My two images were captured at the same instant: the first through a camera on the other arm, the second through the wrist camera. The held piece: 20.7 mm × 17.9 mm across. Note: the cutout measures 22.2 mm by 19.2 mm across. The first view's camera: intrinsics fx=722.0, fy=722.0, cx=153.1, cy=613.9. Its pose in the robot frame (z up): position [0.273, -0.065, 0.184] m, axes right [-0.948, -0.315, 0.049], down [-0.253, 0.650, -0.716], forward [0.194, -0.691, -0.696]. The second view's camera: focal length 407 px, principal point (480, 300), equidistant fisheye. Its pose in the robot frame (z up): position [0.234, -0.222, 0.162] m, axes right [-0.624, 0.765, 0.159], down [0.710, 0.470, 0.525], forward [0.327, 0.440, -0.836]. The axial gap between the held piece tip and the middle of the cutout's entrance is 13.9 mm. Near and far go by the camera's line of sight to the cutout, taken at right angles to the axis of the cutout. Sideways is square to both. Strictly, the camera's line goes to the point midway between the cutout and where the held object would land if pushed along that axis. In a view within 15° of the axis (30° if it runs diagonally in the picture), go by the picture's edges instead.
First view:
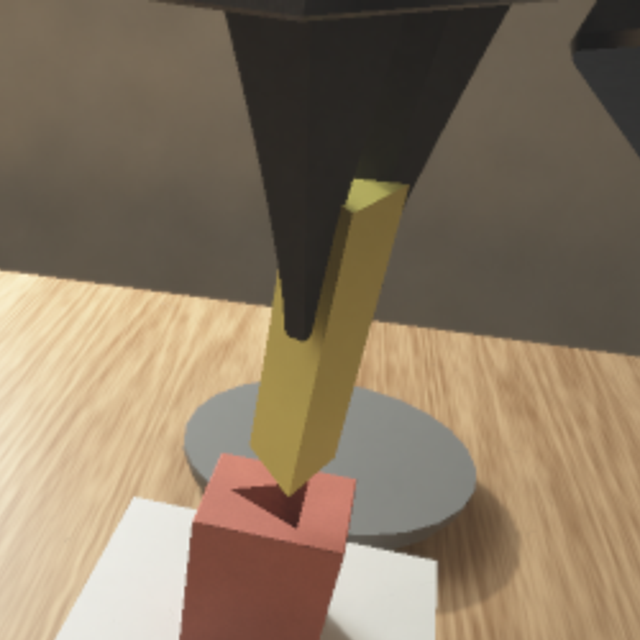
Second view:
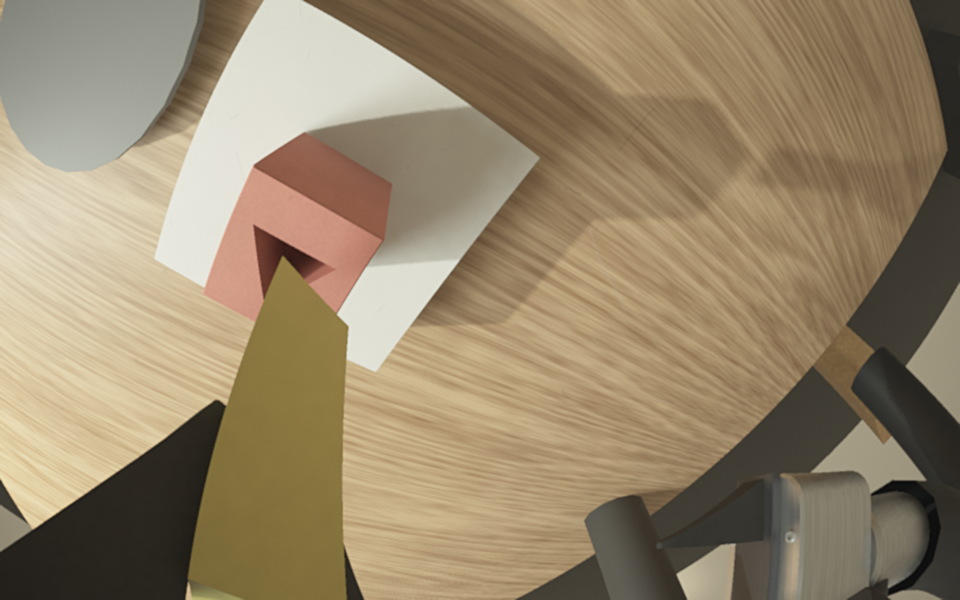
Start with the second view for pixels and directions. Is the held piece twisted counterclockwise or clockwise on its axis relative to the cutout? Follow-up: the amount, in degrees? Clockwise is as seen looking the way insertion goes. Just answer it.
23° clockwise
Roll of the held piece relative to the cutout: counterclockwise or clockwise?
clockwise
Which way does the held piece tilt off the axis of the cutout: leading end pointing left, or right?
left
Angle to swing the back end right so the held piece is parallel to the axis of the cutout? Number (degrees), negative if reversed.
-3
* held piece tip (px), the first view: (290, 466)
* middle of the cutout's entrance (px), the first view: (278, 499)
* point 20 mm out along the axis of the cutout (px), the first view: (292, 429)
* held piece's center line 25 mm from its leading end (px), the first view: (312, 368)
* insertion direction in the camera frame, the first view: [-0.05, 0.72, 0.70]
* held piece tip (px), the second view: (295, 308)
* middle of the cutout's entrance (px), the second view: (283, 268)
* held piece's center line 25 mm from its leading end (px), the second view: (273, 397)
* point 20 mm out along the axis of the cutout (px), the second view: (258, 316)
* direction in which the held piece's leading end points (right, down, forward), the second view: [-0.21, -0.54, 0.81]
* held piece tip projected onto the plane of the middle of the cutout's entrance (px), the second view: (309, 275)
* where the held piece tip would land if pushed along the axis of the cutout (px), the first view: (280, 514)
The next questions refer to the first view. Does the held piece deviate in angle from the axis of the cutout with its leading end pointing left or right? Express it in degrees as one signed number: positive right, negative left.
0
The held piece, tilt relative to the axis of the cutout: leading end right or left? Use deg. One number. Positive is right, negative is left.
0
